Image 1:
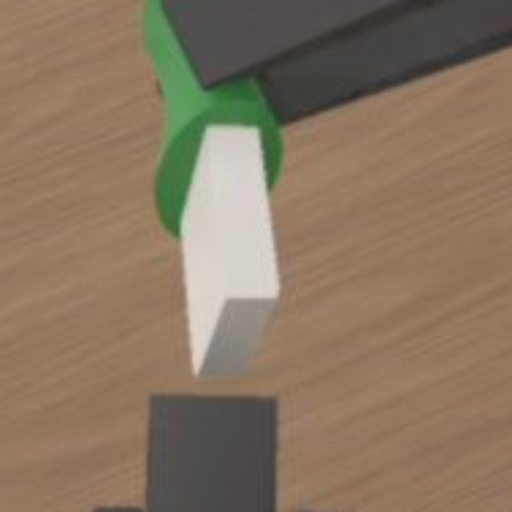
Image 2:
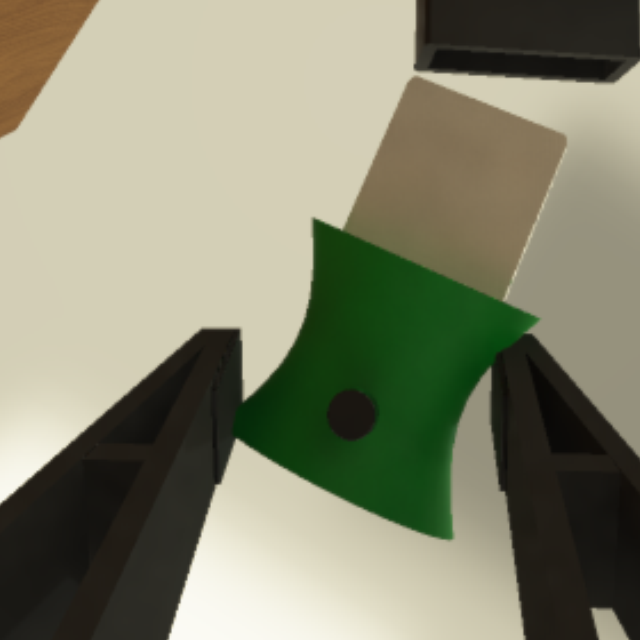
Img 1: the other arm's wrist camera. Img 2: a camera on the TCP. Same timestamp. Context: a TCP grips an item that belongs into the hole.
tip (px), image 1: (234,339)
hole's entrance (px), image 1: (220,398)
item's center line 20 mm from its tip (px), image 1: (217,186)
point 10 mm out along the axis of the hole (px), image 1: (222,303)
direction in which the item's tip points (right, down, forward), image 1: [0.11, 0.85, -0.51]
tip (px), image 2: (490,108)
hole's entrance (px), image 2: (524,64)
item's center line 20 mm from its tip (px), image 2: (427,257)
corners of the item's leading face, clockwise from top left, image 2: (415,75), (566,135), (564,142), (420,84)
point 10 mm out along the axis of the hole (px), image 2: (524,140)
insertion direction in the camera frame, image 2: [0.04, -0.96, 0.27]
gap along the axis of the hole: 6.5 mm
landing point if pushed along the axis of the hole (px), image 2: (490,59)
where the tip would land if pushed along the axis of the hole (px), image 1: (232,399)

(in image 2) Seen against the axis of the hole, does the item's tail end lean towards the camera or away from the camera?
away

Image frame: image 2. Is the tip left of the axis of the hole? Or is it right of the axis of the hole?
left

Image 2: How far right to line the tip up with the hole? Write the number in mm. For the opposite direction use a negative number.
+4.3

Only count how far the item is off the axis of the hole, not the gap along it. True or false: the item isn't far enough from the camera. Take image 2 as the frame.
True

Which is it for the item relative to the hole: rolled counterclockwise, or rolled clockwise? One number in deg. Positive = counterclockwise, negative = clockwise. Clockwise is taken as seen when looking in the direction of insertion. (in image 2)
+13.1

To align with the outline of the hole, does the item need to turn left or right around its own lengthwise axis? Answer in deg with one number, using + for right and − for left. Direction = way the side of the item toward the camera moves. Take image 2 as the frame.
+13.1

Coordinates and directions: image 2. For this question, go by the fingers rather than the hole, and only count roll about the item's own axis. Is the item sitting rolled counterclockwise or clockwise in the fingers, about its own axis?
counterclockwise

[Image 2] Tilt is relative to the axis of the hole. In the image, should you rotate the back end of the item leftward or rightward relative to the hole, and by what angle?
Rightward, 21.9°

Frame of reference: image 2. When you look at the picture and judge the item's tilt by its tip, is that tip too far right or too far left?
The tip is too far right.

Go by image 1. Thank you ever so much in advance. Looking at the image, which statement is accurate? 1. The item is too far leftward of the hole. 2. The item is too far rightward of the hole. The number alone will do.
2
